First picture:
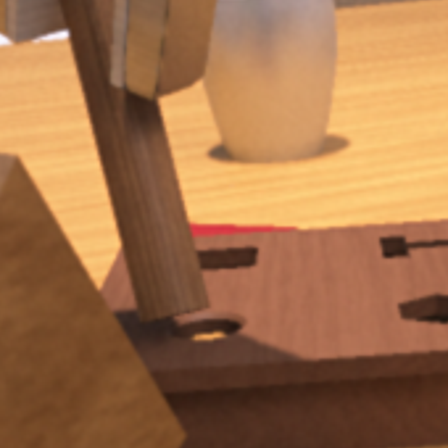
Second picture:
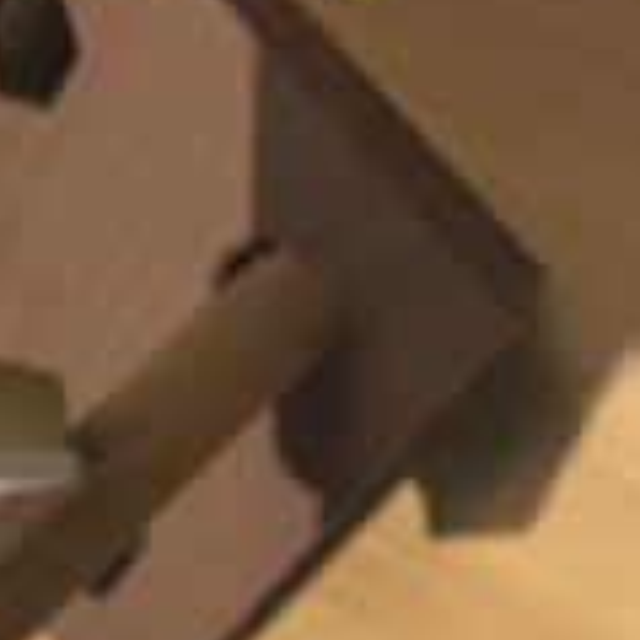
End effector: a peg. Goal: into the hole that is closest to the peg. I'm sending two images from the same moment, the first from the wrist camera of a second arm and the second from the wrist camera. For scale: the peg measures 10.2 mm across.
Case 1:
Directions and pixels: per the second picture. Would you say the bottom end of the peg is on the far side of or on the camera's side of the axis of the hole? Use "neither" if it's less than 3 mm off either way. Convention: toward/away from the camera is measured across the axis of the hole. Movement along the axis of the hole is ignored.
camera's side
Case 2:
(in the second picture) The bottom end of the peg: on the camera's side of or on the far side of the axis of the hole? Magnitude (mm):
6 mm to the camera's side
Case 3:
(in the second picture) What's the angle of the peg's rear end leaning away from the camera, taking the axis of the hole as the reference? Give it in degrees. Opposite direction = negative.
13
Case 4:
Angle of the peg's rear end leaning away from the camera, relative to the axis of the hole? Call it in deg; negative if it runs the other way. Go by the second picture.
13
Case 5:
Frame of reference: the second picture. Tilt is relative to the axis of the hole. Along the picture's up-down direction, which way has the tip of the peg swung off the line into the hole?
Upward
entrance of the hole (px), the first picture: (206, 325)
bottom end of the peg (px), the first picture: (175, 315)
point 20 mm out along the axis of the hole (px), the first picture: (192, 192)
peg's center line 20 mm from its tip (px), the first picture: (141, 179)
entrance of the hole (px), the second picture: (258, 303)
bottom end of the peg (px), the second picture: (292, 304)
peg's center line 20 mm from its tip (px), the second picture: (154, 433)
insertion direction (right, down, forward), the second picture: [0.61, -0.38, 0.70]
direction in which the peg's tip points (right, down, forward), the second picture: [0.61, -0.65, 0.45]
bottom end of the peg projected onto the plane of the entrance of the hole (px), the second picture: (312, 296)
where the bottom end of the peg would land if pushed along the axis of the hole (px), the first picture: (178, 337)
